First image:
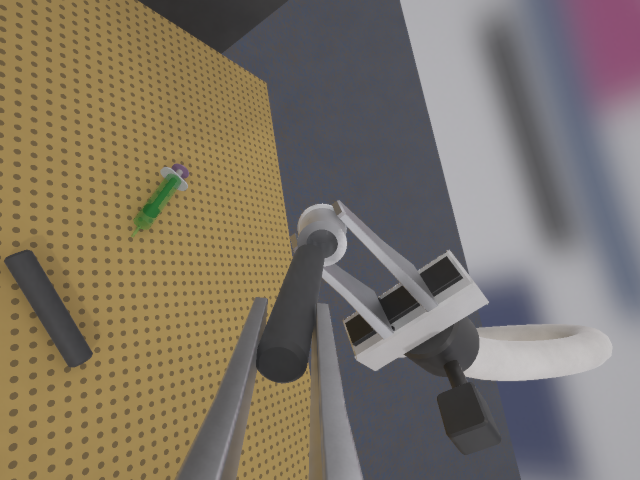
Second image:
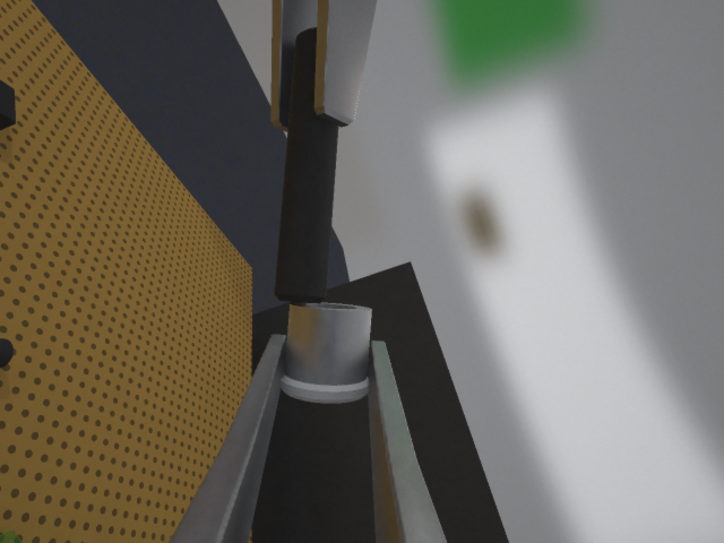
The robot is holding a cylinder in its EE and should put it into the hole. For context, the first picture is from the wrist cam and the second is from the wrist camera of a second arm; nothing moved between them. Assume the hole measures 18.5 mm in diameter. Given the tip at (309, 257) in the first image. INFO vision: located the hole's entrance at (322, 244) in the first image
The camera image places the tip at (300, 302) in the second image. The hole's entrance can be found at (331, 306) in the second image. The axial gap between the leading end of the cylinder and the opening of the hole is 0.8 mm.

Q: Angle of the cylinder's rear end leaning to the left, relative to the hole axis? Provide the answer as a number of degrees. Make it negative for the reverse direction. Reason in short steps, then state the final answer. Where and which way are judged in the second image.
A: Tip at (300, 302)
50 mm back along its center line: (310, 164)
If it were straight, that would be at (311, 160)
The difference has a component of 0.6 px to the left
At about 2.83 px/mm, that's 0.6 / 2.83 = 0.2 mm
Its rear end leans asin(0.2 / 50) = 0° that way
Answer: 0
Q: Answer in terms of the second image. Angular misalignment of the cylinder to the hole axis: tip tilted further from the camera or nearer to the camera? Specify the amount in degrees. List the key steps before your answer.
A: If it were straight, the cylinder would be seen about 86° from end-on
It's seen about 91° from end-on
Its rear end leans 91 - 86 = 5° further from the camera, so its tip points nearer to the camera
Answer: 5° nearer
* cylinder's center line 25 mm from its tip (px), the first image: (304, 274)
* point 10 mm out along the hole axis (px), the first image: (321, 251)
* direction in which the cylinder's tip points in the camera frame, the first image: [0.07, -0.32, 0.94]
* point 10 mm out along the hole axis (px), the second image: (333, 278)
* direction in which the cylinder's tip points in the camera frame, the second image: [-0.06, 0.99, -0.10]
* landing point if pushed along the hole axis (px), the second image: (299, 304)
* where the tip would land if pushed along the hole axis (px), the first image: (309, 256)
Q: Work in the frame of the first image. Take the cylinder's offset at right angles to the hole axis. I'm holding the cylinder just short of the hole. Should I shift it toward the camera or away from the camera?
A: I should shift it toward the camera.
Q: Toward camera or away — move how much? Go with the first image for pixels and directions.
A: 8.6 mm toward the camera.
